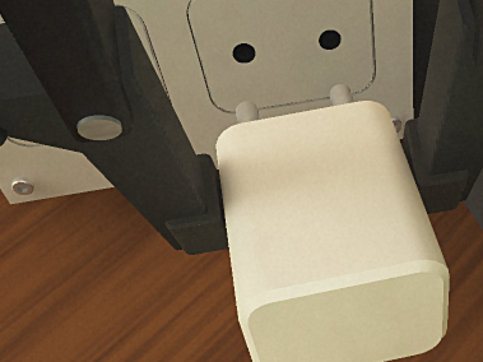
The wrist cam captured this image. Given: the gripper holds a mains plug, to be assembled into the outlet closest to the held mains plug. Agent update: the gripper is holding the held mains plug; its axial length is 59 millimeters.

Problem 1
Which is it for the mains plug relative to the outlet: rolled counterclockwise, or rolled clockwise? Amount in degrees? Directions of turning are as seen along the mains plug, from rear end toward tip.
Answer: 0 degrees
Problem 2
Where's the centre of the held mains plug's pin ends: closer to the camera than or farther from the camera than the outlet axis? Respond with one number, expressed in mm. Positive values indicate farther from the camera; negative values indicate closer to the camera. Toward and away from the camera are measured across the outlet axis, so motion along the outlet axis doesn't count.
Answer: -1.4
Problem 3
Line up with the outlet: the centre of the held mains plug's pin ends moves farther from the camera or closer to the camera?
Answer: farther
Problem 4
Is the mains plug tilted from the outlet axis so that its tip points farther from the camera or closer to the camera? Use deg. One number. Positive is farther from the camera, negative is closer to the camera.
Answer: +1
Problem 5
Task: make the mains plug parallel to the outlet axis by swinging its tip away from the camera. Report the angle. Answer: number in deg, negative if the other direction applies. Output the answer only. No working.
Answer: -1
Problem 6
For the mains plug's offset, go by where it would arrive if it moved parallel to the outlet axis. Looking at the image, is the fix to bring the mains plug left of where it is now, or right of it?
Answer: The fix is to bring it right.
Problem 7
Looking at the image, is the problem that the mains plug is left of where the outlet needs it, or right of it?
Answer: It's left of it.
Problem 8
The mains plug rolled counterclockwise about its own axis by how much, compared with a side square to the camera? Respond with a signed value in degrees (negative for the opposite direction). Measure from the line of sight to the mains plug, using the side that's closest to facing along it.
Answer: -4
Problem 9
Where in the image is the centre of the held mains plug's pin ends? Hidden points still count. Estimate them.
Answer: (293, 100)
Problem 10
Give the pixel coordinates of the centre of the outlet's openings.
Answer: (287, 46)
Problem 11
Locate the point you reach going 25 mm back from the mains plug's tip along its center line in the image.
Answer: (313, 183)
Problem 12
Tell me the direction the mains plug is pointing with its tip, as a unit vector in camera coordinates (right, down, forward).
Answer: [-0.21, -0.77, 0.60]
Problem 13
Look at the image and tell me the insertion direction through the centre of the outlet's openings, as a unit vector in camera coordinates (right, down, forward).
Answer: [-0.18, -0.79, 0.58]
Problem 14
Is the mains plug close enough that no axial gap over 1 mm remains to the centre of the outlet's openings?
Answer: no
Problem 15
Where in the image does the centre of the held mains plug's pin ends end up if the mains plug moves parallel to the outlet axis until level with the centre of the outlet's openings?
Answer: (282, 41)
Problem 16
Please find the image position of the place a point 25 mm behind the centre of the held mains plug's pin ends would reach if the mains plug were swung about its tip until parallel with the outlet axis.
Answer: (309, 186)
